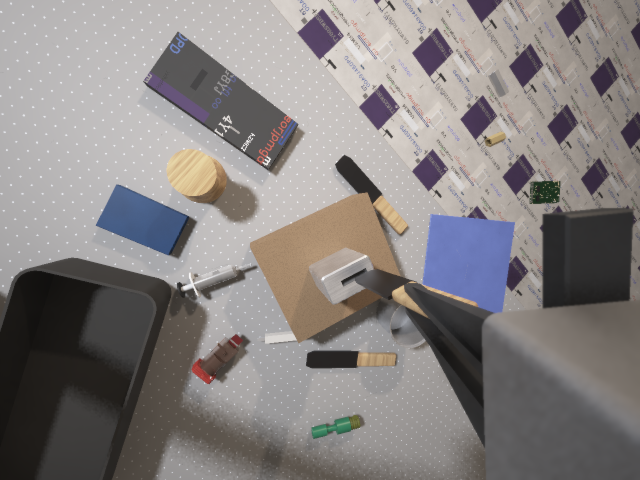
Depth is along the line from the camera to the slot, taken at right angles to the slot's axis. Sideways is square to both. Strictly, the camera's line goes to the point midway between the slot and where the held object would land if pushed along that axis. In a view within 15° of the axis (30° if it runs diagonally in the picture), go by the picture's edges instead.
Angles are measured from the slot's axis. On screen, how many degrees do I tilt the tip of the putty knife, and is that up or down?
3°, up
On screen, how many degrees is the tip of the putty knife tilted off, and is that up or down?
3°, down
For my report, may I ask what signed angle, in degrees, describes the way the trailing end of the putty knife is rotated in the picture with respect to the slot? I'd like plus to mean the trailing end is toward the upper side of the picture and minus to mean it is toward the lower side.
+3°
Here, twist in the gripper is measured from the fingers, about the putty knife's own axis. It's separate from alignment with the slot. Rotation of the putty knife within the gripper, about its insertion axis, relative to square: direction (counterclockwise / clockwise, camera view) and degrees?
counterclockwise, 17°
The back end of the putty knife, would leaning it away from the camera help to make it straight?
Yes
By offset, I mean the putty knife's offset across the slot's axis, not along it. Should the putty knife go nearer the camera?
Yes
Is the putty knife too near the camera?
No
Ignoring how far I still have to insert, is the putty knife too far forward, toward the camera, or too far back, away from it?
It's too far back.
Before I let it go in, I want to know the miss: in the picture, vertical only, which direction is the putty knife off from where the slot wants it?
Up
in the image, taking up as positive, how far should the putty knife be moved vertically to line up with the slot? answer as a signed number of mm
-6.2 mm
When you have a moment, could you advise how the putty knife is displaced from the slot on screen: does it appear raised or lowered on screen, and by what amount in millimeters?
Raised, 6.2 mm
